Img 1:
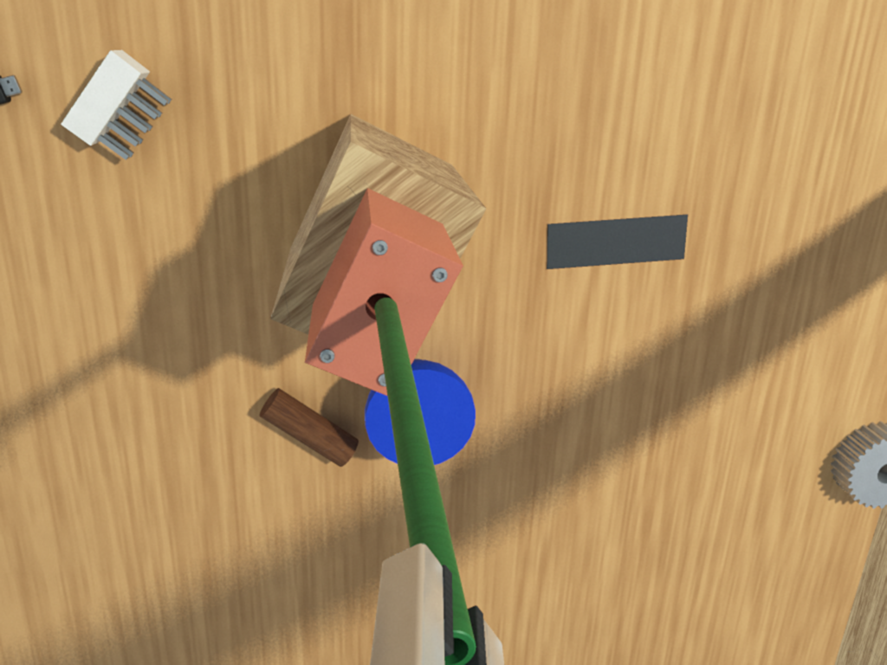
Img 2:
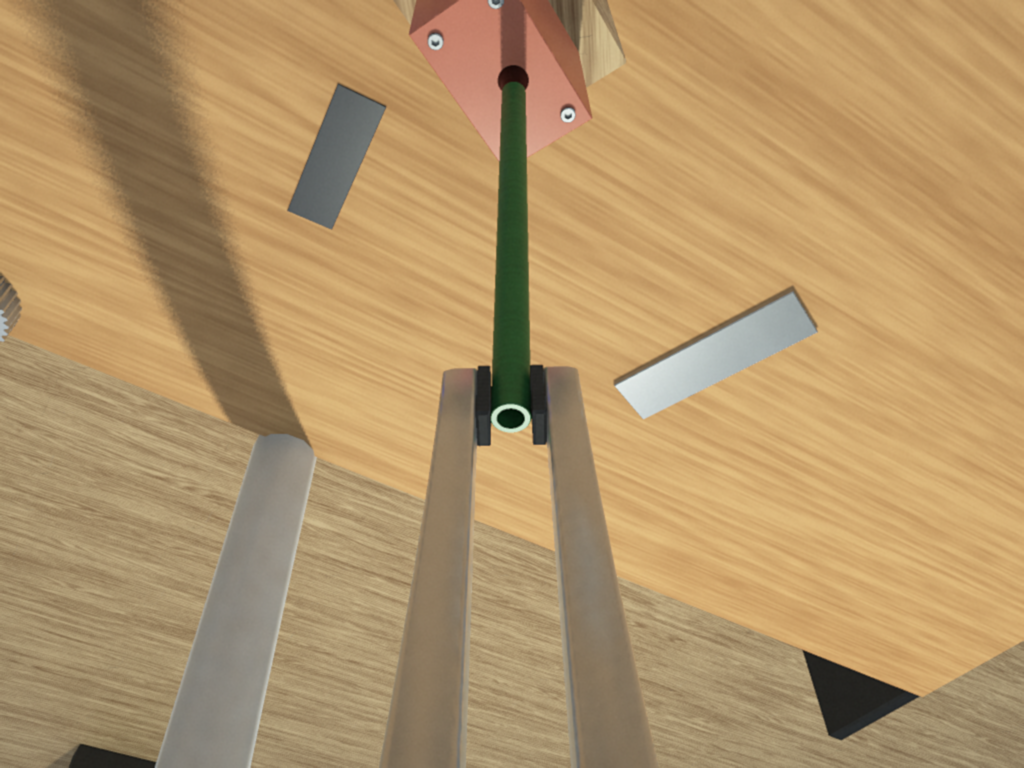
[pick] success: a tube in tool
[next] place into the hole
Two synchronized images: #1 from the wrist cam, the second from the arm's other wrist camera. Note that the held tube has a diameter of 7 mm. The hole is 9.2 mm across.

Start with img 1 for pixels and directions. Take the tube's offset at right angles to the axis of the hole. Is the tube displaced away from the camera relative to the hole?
No
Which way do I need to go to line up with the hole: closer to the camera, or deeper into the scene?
Deeper into the scene.
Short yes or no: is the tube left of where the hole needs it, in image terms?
No
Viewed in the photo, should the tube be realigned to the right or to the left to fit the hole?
Left
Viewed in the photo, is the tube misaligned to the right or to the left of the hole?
Right
